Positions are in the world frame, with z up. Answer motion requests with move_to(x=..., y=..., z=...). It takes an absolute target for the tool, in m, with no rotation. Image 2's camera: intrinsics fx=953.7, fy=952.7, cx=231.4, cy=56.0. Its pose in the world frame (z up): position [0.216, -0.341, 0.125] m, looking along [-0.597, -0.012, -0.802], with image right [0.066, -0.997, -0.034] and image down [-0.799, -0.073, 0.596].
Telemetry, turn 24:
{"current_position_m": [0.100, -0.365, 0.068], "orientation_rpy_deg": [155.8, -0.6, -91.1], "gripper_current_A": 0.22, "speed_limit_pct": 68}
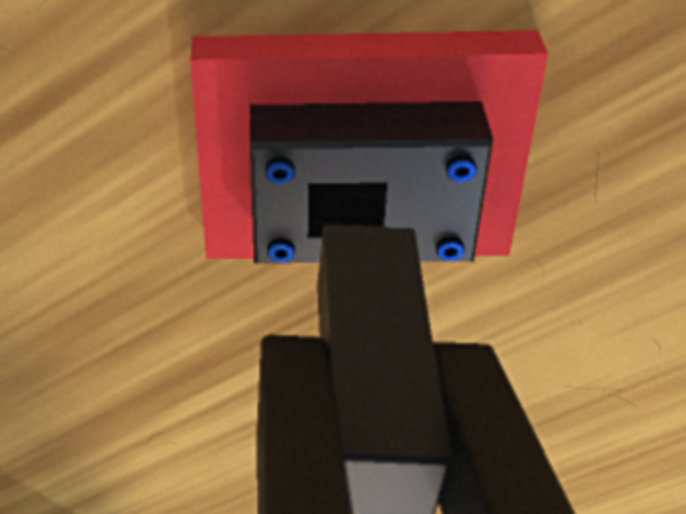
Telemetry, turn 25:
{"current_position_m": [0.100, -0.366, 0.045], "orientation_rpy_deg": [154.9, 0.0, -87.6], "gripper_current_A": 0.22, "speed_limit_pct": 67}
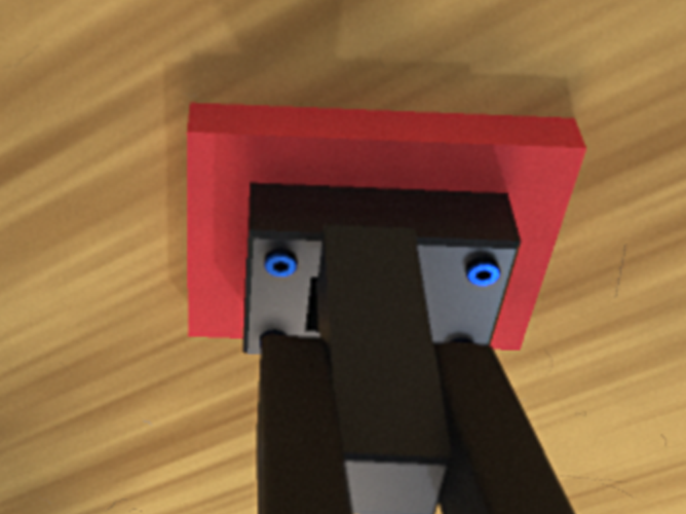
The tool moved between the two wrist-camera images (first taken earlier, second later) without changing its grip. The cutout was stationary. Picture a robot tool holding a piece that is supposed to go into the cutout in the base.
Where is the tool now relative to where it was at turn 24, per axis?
[0.000, -0.001, -0.023]
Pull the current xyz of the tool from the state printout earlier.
[0.100, -0.366, 0.045]
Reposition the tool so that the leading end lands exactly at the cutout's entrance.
move_to(x=0.083, y=-0.366, z=0.042)
